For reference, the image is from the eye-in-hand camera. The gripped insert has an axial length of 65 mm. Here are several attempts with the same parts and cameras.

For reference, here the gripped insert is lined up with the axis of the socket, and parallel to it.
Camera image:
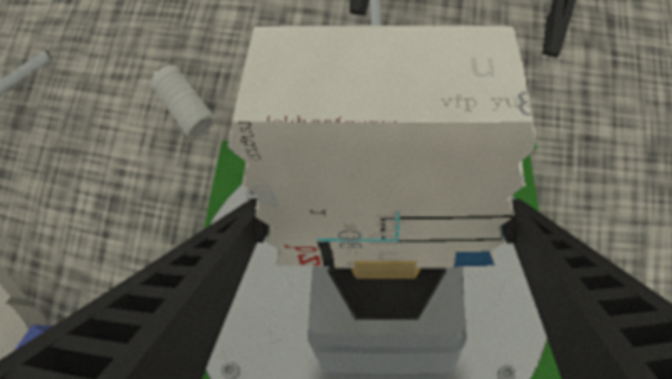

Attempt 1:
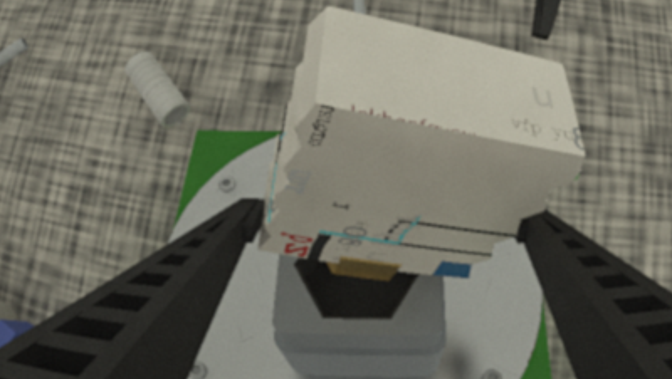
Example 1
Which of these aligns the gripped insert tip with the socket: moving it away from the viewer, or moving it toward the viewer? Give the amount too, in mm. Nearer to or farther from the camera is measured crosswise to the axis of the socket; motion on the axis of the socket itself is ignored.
toward, 4.1 mm
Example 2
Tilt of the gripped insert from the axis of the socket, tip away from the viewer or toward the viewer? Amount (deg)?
away, 3°
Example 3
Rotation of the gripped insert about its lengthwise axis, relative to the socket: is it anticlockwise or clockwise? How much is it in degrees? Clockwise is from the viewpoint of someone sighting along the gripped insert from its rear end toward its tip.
0°
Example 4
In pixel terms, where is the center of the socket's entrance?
(358, 265)
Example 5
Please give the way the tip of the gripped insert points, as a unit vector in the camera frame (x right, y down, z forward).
[-0.31, 0.62, 0.72]
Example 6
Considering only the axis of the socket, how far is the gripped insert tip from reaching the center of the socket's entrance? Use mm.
5.9 mm

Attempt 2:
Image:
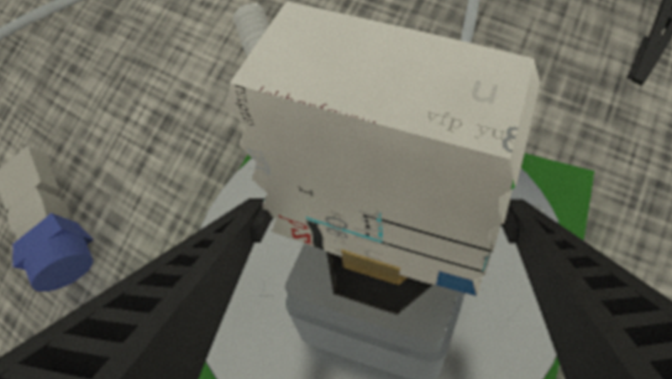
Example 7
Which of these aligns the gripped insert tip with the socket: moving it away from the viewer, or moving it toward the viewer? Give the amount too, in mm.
toward, 1.0 mm
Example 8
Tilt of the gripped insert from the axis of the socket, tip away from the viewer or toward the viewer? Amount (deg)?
0°
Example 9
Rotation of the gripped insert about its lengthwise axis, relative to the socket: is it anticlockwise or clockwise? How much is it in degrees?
0°
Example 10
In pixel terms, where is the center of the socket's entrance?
(384, 255)
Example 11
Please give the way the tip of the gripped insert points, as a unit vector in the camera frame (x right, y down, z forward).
[0.00, 0.66, 0.75]
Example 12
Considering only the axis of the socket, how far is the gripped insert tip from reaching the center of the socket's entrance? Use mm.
4.6 mm

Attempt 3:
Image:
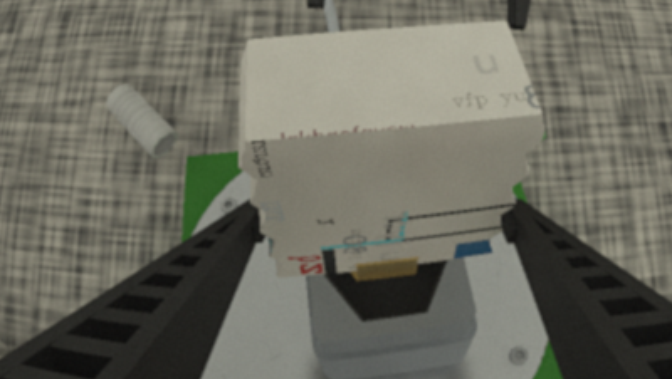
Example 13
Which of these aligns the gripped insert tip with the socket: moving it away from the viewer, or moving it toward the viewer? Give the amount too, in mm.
toward, 2.3 mm
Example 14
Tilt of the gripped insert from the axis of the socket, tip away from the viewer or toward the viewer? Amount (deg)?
away, 1°
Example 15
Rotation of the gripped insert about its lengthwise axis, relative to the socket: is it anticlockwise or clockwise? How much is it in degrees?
0°
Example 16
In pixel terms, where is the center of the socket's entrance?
(386, 266)
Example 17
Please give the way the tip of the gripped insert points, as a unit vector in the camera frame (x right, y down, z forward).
[-0.05, 0.64, 0.76]
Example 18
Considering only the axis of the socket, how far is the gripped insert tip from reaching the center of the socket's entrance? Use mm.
10.6 mm

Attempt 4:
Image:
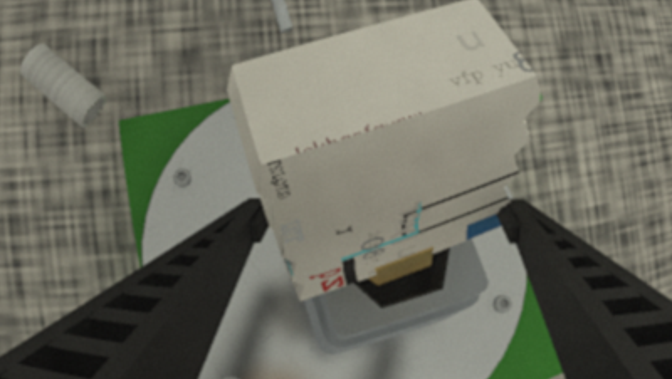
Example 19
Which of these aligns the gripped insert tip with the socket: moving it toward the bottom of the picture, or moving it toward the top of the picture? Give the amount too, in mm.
up, 0.4 mm
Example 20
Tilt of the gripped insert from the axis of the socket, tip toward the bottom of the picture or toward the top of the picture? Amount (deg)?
down, 10°
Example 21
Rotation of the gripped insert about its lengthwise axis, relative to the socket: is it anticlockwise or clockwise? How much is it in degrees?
anticlockwise, 2°
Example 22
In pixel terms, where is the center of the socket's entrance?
(394, 246)
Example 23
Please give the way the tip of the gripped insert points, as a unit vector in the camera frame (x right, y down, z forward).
[0.00, 0.66, 0.75]
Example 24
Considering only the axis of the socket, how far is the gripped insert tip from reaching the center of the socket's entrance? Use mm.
2.9 mm
